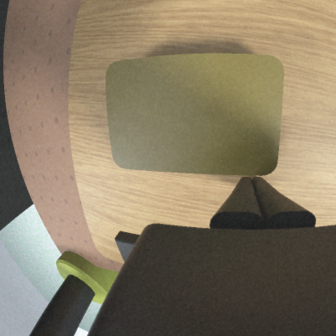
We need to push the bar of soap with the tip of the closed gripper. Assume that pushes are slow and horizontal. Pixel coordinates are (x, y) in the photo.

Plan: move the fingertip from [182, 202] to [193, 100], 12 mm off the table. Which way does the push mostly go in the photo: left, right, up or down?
up

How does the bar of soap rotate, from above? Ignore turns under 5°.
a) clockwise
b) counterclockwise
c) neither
c
